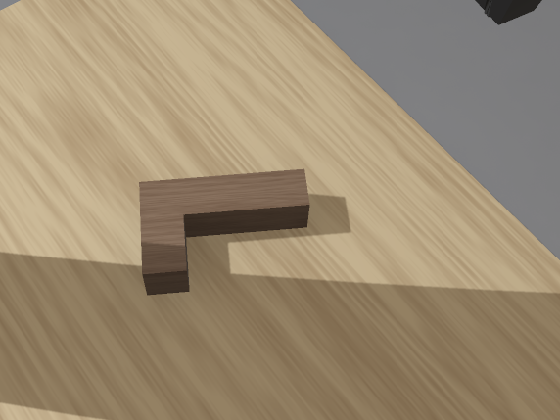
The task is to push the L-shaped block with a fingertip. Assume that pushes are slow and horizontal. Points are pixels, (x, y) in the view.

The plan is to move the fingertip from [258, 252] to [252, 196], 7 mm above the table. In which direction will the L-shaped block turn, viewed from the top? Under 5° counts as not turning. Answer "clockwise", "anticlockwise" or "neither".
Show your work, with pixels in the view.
In the view, it goes mostly up.
The center of mass is at [208, 218]. Projected to the push's height, it's at [209, 223].
The push's line passes right of the center of mass.
Pushing up, right of the center of mass, turns it counterclockwise.
Answer: anticlockwise
